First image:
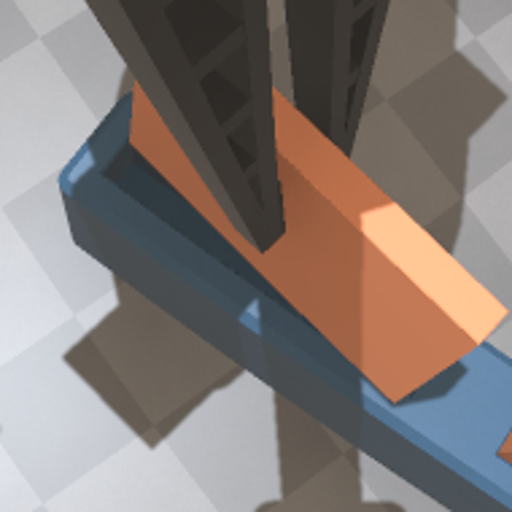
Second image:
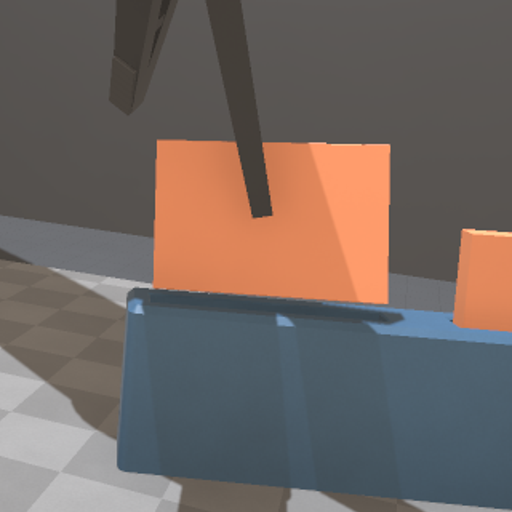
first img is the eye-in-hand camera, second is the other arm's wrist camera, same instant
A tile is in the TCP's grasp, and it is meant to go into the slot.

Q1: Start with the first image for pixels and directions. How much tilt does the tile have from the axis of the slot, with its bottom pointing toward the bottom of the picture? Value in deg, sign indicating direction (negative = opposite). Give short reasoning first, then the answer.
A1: Bottom at x=271, y=259
30 mm back along its center line: x=303, y=196
If it were straight, that would be at x=297, y=217
The difference has a component of 21.9 px toward the top of the picture
At about 6.79 px/mm, that's 21.9 / 6.79 = 3.2 mm
Its top leans asin(3.2 / 30) = 6° that way, so its bottom points toward the bottom of the picture
So: 6

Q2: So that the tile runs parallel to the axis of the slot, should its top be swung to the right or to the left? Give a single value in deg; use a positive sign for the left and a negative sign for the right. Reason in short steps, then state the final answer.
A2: Bottom at x=271, y=259
30 mm back along its center line: x=303, y=196
If it were straight, that would be at x=297, y=217
The difference has a component of 5.5 px to the right
At about 6.93 px/mm, that's 5.5 / 6.93 = 0.8 mm
Its top leans asin(0.8 / 30) = 2° that way, so its bottom points to the left
So: 2

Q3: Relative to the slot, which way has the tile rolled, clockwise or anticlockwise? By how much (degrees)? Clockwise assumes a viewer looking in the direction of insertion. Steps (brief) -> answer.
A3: Across its bottom, its midline runs from x=142, y=131 to x=406, y=390
Matched to the slot, that would run from x=121, y=152 to x=425, y=365
So it's rolled about 10° clockwise
So: Clockwise, 10°

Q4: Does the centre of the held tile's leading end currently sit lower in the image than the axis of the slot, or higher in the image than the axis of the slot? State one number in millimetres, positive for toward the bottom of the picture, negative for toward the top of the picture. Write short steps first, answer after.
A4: Bottom at x=271, y=259, slot at x=270, y=264
Gap along the axis ≈ 3.6 mm
Pushed straight in, it lands at x=268, y=263
Its miss has a component of 1.4 px toward the top of the picture
Scale that way ≈ 5.69 px/mm
Offset = 1.4 / 5.69 = 0.2 mm
So: -0.2
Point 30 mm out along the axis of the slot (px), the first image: x=295, y=225
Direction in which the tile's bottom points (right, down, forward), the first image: [-0.18, 0.41, 0.90]
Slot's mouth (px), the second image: x=266, y=306
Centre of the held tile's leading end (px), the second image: x=265, y=294
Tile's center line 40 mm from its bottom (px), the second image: x=268, y=153
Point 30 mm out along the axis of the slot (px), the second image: x=274, y=202
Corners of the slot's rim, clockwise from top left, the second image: x=149, y=293, x=379, y=312, x=389, y=321, x=151, y=301
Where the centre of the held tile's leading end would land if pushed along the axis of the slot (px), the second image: x=264, y=306
